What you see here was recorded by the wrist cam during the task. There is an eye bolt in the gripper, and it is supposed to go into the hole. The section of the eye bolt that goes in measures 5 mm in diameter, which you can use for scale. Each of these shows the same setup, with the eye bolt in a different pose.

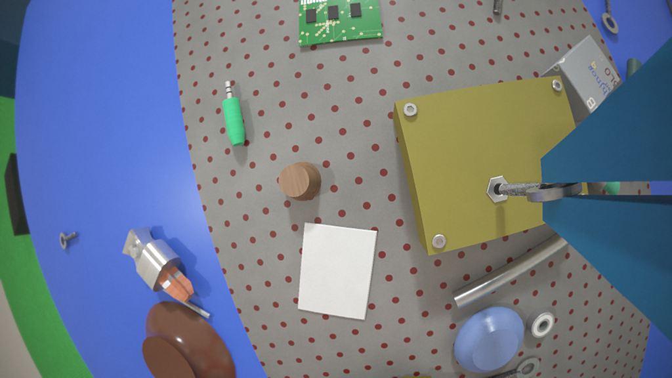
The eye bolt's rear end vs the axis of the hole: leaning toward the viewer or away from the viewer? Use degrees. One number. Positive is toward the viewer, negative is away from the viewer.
0
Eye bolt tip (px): x=503, y=189
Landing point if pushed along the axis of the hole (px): x=499, y=189
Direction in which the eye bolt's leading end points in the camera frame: [0.16, -0.01, 0.99]

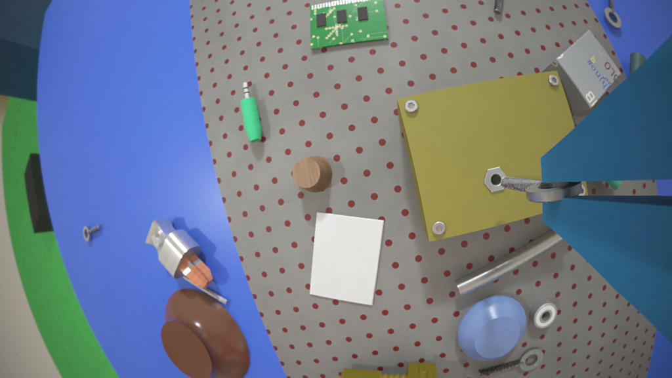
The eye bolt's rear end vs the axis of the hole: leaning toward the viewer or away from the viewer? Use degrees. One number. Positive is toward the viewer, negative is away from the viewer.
-2
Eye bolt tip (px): x=505, y=182
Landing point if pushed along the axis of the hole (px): x=496, y=182
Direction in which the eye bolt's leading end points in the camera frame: [0.19, -0.08, 0.98]

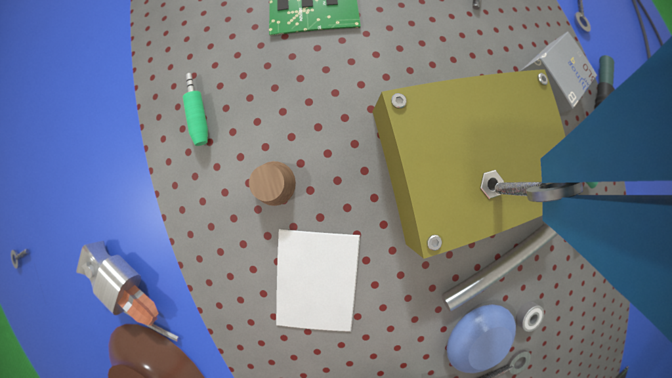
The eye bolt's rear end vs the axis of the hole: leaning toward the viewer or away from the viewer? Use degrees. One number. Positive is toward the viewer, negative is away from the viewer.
6
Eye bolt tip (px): x=499, y=188
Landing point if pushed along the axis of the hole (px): x=497, y=188
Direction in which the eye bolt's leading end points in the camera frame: [0.10, -0.02, 0.99]

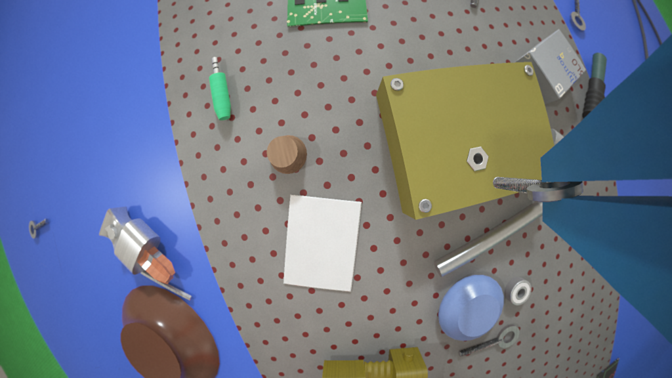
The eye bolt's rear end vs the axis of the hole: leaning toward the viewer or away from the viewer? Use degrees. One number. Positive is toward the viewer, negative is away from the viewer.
3
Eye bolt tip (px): x=497, y=182
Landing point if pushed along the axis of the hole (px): x=477, y=182
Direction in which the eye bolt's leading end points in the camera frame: [0.07, -0.07, 0.99]

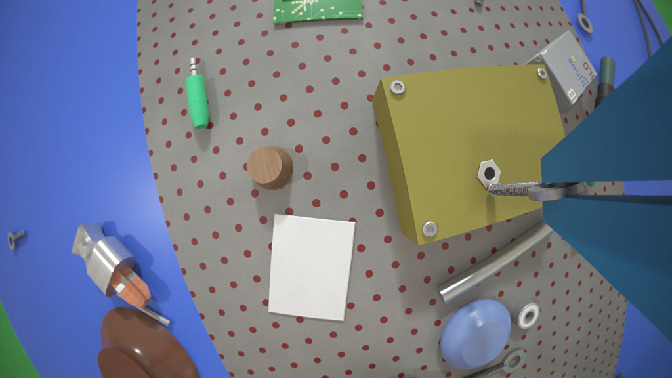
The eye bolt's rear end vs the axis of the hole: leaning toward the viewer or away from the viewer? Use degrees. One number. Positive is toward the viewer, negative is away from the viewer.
0
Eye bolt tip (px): x=492, y=189
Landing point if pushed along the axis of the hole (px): x=490, y=189
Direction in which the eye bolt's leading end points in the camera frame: [0.00, 0.00, 1.00]

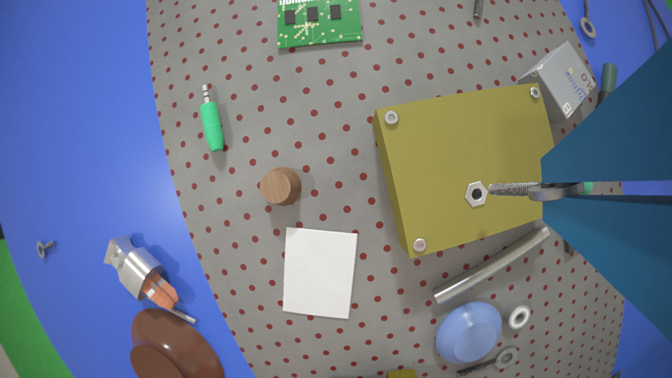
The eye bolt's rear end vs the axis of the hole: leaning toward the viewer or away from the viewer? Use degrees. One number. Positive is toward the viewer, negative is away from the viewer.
-3
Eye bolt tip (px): x=492, y=189
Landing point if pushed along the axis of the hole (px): x=479, y=188
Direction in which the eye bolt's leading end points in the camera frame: [0.00, 0.00, 1.00]

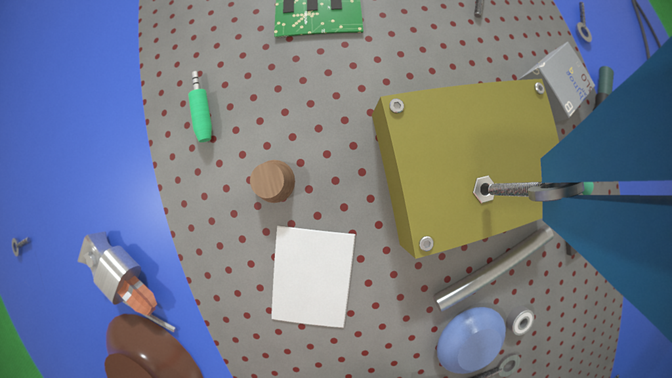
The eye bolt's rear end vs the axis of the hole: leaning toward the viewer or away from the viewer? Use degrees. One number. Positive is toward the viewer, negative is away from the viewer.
0
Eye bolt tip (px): x=492, y=189
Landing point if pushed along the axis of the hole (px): x=485, y=189
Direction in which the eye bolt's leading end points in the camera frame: [0.00, 0.00, 1.00]

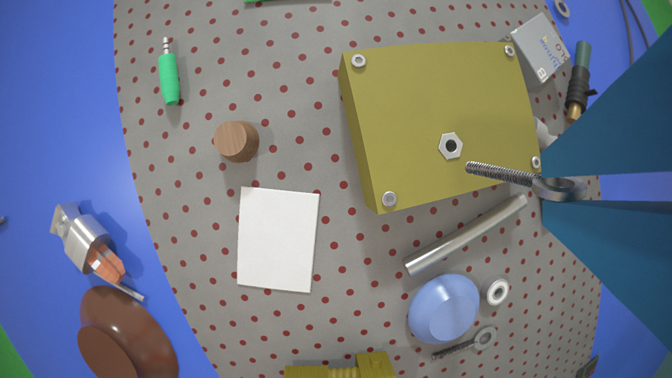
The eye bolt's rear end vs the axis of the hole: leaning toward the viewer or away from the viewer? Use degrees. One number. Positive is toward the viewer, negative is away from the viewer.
-19
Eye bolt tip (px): x=468, y=167
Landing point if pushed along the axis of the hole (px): x=454, y=167
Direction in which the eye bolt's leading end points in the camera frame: [-0.40, -0.20, 0.89]
